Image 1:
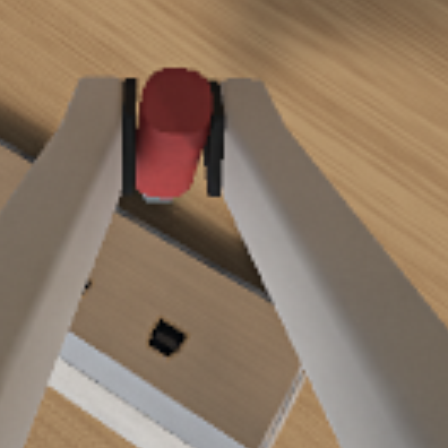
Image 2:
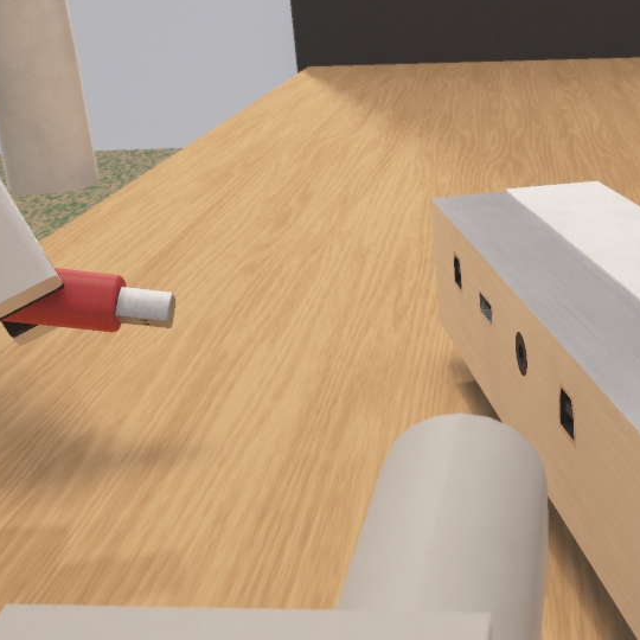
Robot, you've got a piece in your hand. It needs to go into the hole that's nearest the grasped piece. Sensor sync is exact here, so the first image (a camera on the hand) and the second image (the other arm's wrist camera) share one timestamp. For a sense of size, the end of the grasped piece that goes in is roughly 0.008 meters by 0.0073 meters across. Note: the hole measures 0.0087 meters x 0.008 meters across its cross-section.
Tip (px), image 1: (158, 185)
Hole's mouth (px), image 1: (166, 339)
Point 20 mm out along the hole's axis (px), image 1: (169, 305)
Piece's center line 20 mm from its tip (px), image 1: (165, 153)
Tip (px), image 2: (172, 310)
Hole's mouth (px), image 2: (457, 271)
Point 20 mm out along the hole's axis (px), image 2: (382, 280)
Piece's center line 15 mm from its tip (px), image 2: (106, 302)
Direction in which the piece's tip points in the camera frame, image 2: [0.97, 0.12, 0.19]
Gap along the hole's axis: 71 mm
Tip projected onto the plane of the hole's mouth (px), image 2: (461, 277)
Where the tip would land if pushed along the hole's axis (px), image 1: (150, 328)

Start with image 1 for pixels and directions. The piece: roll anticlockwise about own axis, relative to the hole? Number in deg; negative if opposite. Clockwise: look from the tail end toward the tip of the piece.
32

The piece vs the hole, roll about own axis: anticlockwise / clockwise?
Anticlockwise

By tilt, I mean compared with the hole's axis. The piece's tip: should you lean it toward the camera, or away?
toward

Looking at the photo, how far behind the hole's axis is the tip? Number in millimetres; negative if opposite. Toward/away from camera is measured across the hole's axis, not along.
3
